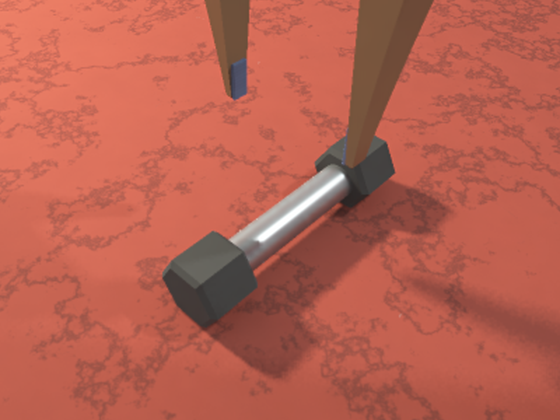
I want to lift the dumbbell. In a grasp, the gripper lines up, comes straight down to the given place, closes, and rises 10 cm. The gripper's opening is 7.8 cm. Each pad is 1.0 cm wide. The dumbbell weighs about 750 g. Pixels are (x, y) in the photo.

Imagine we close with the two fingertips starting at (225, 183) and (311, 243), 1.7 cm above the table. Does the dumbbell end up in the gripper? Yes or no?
Yes
